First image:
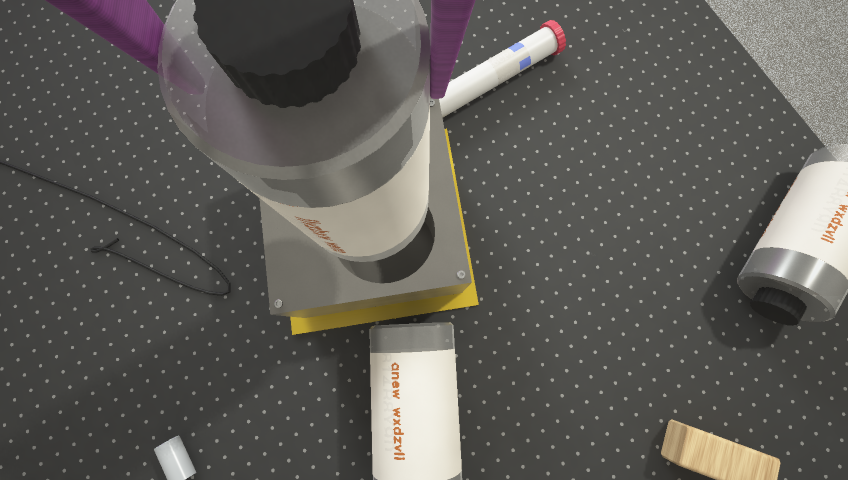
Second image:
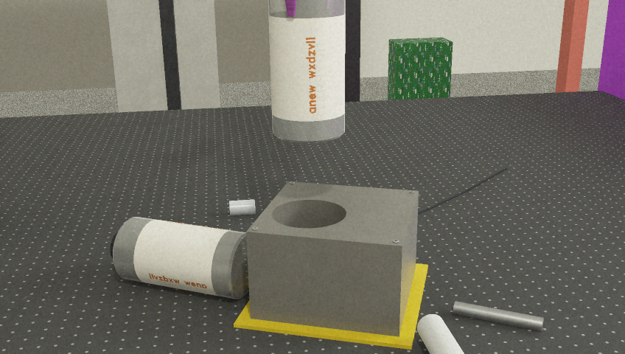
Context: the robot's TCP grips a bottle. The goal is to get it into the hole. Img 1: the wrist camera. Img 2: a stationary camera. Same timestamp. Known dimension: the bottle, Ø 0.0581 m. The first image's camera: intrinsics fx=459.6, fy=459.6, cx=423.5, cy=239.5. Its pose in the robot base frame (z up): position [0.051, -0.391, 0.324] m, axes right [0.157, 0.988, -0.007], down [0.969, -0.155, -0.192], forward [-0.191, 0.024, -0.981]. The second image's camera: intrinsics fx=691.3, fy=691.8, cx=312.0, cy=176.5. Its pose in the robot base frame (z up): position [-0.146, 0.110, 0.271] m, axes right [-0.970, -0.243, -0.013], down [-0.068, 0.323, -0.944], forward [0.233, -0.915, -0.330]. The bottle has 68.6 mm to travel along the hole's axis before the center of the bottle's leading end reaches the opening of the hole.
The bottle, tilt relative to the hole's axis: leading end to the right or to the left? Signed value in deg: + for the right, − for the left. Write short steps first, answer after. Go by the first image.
Leading end at [365, 200]
50 mm back along its center line: [346, 160]
If it were straight, that would be at [346, 160]
The difference has a component of 0.1 px to the right
At about 2.83 px/mm, that's 0.1 / 2.83 = 0.0 mm
Its top leans asin(0.0 / 50) = 0° that way
Answer: 0
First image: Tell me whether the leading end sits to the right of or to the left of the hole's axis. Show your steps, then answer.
Leading end at [365, 200], hole at [383, 231]
Gap along the axis ≈ 68.6 mm
Pushed straight in, it lands at [380, 231]
Its miss has a component of 3.1 px to the left
Scale that way ≈ 1.65 px/mm
Offset = 3.1 / 1.65 = 1.9 mm
Answer: Left
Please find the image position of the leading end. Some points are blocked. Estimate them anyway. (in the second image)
[308, 133]
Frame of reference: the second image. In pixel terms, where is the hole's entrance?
[308, 213]
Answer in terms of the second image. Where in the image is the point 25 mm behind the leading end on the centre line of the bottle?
[308, 102]
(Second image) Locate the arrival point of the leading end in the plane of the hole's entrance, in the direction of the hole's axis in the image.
[309, 212]
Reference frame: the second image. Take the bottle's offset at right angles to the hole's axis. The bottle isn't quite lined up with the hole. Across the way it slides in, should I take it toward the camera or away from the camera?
toward
